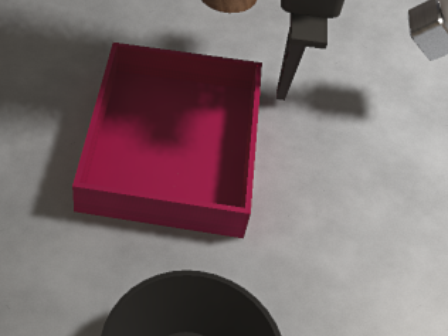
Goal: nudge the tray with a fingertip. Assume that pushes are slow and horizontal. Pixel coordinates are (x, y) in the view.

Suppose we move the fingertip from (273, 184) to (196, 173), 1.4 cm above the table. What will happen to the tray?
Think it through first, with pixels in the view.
In the view, it goes mostly left.
The center of mass is at (172, 138). Projected to the push's height, it's at (173, 134).
The push's line passes below the center of mass.
Pushing left, below the center of mass, turns it clockwise.
Answer: It slides, and turns clockwise by about 15° (seen from above).
